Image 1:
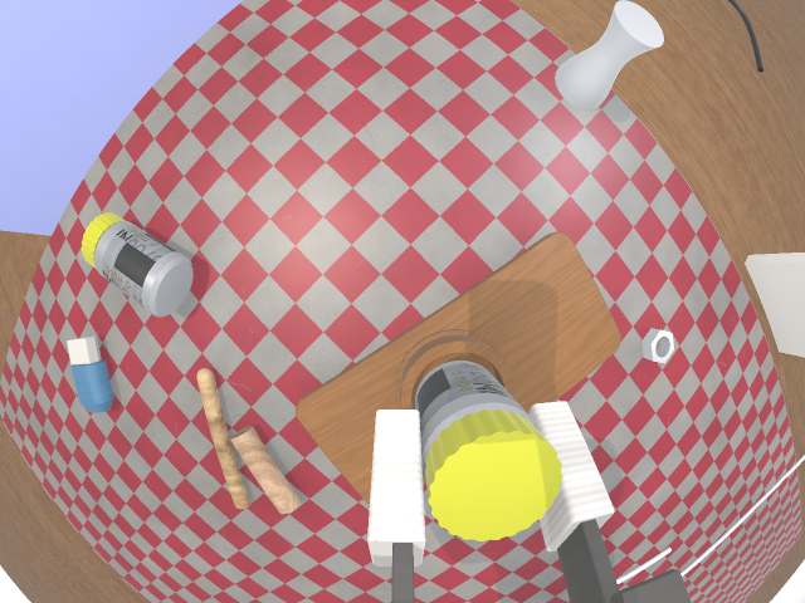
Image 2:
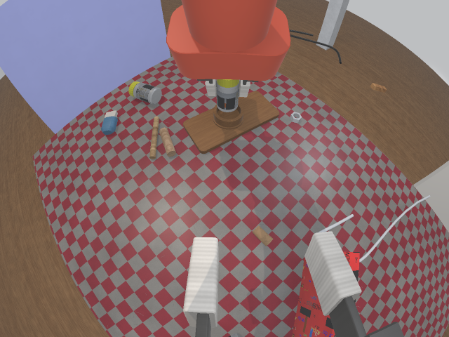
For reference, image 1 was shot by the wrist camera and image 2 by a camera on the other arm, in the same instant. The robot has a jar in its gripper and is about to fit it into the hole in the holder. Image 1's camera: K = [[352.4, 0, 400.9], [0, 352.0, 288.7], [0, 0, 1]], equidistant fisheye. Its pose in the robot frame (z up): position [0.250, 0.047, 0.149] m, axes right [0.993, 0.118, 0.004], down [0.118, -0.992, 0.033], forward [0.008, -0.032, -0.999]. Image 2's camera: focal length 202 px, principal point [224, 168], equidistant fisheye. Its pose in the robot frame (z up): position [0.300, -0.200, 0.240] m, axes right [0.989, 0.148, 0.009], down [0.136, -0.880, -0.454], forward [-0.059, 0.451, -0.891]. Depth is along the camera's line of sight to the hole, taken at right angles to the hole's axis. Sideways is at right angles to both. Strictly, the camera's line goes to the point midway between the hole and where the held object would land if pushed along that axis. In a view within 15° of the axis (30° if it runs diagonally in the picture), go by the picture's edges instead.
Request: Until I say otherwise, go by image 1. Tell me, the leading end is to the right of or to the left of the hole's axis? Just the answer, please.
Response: Left
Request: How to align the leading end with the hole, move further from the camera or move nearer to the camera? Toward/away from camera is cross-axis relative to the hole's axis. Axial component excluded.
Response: Further
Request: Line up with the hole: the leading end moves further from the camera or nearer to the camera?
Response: Further
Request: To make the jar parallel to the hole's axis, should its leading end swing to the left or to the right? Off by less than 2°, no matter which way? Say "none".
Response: none
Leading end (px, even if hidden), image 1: [457, 399]
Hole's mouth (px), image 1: [459, 398]
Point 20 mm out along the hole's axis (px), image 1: [468, 418]
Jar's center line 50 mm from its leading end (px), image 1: [489, 472]
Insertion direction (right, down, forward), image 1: [0.00, -0.03, 1.00]
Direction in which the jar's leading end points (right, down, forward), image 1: [0.00, -0.03, 1.00]
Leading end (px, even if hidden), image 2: [227, 105]
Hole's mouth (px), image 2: [228, 110]
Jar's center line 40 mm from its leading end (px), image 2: [227, 84]
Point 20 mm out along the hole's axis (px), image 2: [228, 100]
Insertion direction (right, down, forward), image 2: [-0.01, 0.45, 0.89]
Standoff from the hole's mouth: 0.74 cm
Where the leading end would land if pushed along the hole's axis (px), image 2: [227, 109]
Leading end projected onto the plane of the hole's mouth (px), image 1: [454, 393]
